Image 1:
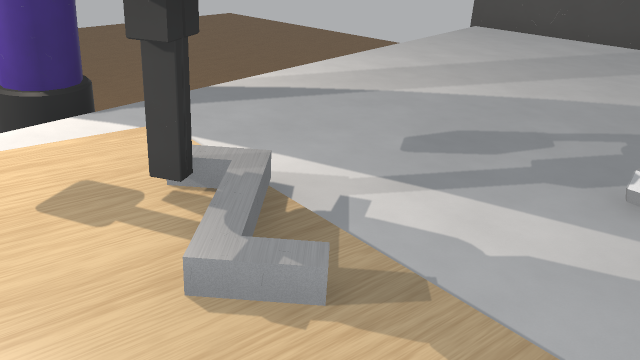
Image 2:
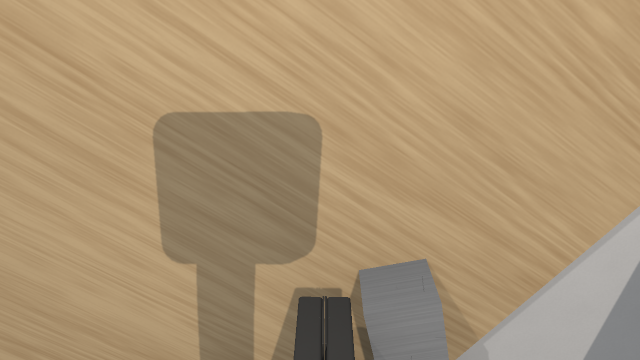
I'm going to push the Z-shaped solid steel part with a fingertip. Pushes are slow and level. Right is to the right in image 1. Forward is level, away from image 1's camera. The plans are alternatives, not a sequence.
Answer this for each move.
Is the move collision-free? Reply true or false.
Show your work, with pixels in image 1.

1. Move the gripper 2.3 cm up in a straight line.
Path of the gripper's tip: (171, 174) to (169, 142)
Height above the table: 1.4 cm to 3.7 cm
Nothing is in the way.
Answer: true

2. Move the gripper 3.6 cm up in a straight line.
Path of the gripper's tip: (171, 174) to (168, 122)
Height above the table: 1.4 cm to 5.0 cm
Nothing is in the way.
Answer: true
